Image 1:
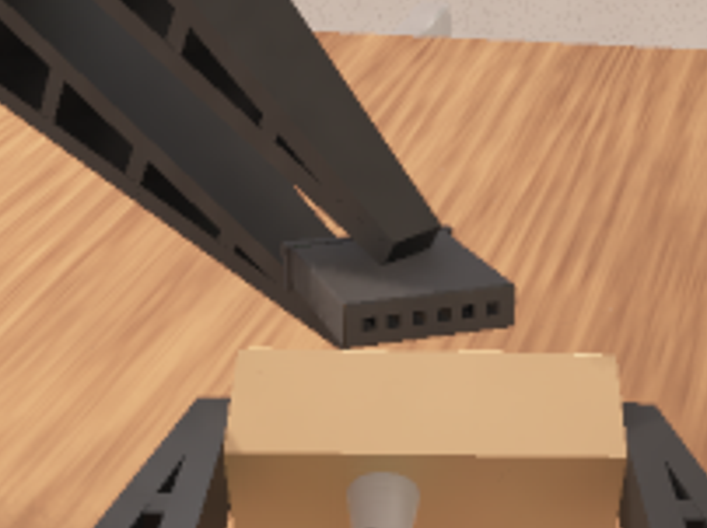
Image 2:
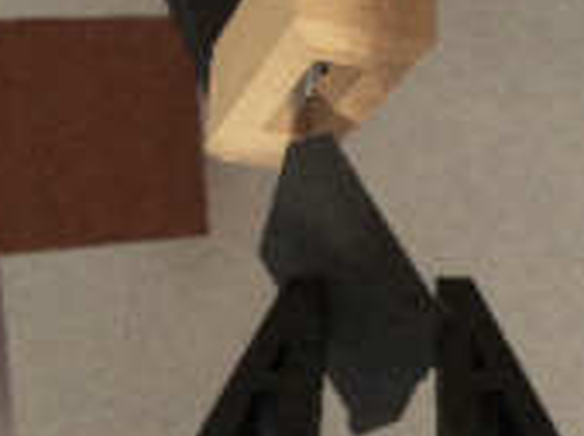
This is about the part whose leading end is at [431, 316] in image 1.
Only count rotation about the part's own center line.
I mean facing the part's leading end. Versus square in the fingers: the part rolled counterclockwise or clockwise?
Counterclockwise
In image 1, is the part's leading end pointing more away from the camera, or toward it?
Toward
